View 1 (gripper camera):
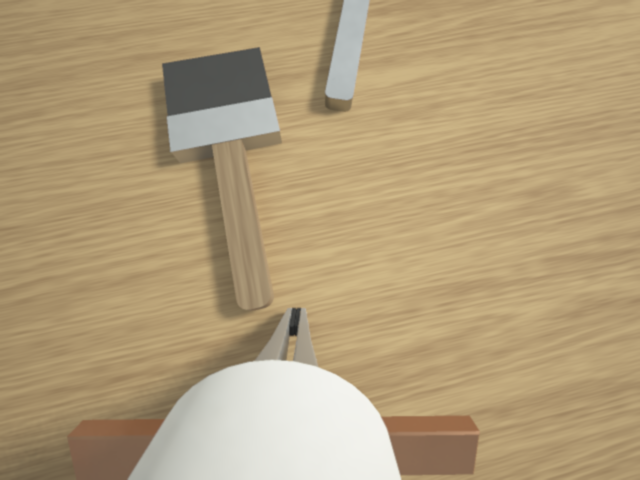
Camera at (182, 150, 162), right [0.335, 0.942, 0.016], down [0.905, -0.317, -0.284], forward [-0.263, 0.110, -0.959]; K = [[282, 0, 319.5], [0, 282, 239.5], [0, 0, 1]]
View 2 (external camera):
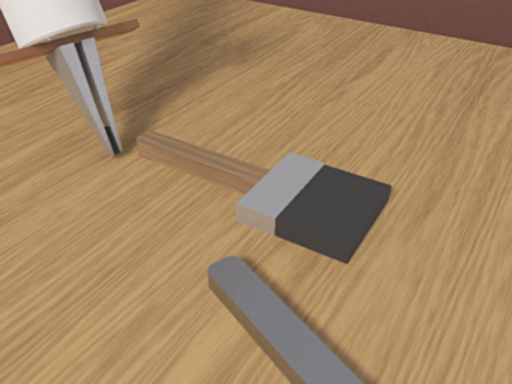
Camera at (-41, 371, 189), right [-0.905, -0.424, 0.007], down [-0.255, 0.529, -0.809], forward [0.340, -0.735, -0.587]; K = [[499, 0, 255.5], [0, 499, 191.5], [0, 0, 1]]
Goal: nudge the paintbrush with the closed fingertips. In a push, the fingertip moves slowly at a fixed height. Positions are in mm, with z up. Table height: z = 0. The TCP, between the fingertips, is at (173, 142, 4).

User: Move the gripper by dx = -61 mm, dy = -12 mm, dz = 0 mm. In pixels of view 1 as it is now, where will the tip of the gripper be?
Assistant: (245, 218)

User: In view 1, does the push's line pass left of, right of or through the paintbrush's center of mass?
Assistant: Left of it

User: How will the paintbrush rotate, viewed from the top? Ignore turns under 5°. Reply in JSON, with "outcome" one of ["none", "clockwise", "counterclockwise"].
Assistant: {"outcome": "clockwise"}
